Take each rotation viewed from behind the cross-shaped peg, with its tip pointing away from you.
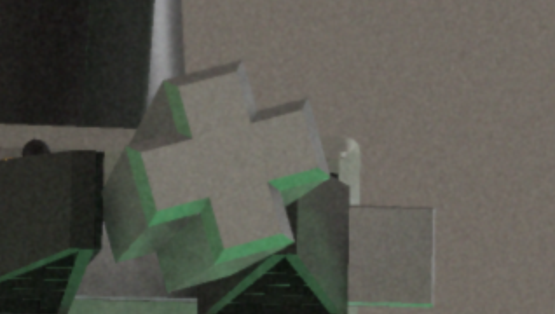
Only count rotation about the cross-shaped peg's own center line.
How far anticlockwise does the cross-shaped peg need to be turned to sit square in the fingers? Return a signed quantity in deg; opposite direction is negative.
17
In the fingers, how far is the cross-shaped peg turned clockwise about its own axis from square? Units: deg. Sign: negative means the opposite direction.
17
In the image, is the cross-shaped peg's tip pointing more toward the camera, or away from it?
toward
